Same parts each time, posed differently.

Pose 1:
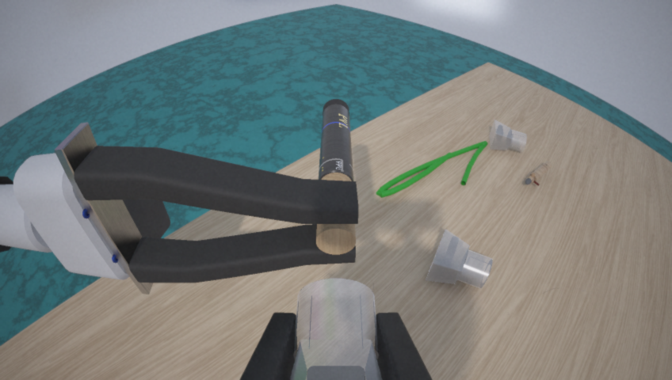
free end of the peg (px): (336,242)
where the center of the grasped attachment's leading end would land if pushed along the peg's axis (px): (336,242)

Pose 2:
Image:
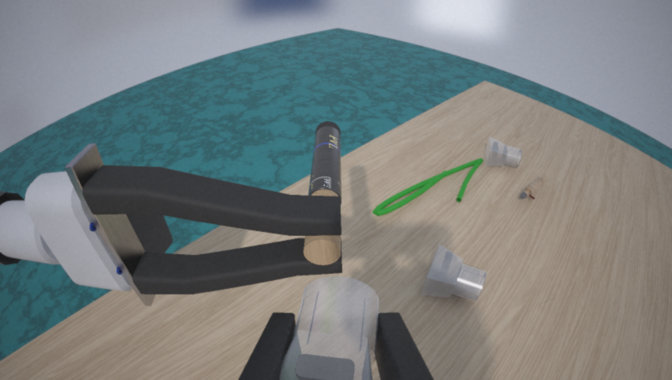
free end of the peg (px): (322,253)
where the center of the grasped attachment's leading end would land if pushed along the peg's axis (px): (340,241)

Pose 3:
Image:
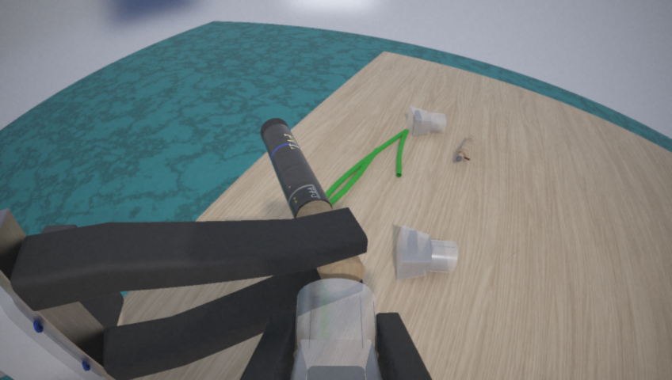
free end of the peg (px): (345,278)
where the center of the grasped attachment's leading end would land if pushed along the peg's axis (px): (329,285)

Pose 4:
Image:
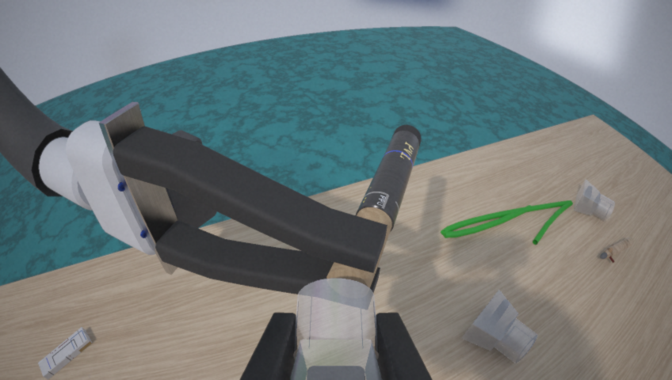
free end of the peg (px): (347,285)
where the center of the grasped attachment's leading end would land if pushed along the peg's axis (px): (342,283)
